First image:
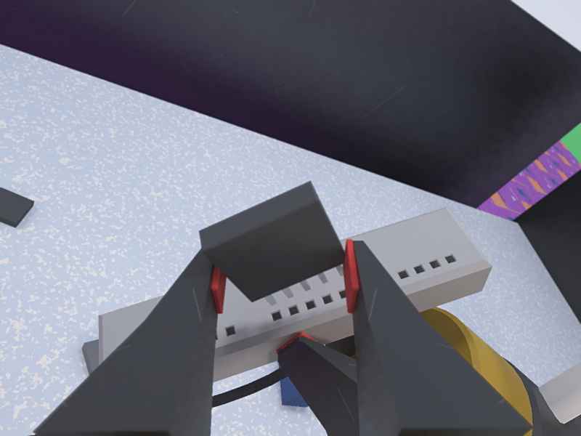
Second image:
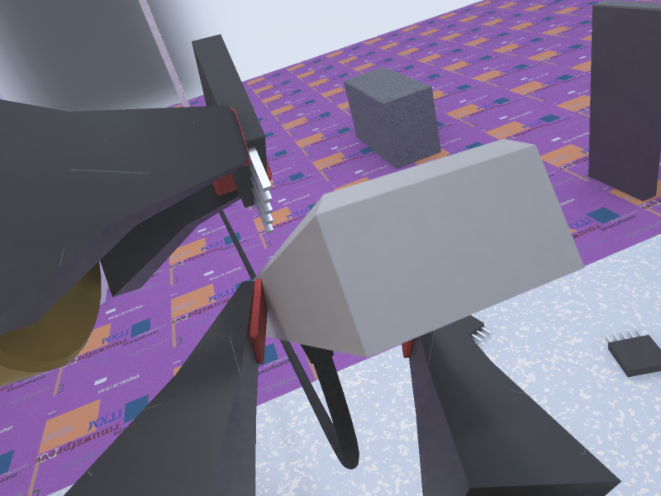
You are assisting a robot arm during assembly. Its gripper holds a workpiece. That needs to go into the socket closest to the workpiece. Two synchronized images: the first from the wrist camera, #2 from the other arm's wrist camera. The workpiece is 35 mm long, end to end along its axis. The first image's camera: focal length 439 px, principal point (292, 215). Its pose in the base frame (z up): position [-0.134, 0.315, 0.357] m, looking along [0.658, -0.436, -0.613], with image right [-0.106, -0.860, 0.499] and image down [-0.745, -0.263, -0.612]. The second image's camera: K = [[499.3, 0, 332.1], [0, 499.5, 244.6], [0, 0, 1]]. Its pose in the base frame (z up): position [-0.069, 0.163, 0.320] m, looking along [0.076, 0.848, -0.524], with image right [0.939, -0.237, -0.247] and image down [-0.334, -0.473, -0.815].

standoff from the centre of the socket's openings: 9 mm
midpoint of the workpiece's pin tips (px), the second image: (269, 212)
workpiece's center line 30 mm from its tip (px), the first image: (265, 228)
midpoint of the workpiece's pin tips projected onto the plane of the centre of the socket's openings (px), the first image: (310, 305)
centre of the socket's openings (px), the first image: (310, 304)
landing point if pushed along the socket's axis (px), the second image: (284, 255)
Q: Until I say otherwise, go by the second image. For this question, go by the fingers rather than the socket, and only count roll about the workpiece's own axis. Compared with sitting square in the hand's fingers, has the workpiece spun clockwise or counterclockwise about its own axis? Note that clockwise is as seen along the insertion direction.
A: counterclockwise
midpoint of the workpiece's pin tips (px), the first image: (307, 287)
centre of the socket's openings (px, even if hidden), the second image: (285, 255)
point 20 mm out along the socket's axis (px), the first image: (304, 264)
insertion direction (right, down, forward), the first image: [0.10, 0.65, 0.75]
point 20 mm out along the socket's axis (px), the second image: (253, 163)
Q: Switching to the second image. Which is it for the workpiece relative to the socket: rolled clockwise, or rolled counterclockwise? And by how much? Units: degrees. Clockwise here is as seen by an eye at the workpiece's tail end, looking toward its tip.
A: clockwise, 3°
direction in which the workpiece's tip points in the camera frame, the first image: [0.33, 0.55, 0.76]
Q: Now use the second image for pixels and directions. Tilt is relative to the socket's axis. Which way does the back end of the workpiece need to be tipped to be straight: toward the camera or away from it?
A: The back end needs to be tipped toward the camera.
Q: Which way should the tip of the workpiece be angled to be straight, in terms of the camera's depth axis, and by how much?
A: Away from the camera, 14°
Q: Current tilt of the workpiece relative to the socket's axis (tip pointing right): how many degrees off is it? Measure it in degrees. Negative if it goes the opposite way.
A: 3
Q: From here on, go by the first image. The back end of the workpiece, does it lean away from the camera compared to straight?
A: No
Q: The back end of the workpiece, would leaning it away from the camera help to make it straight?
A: Yes
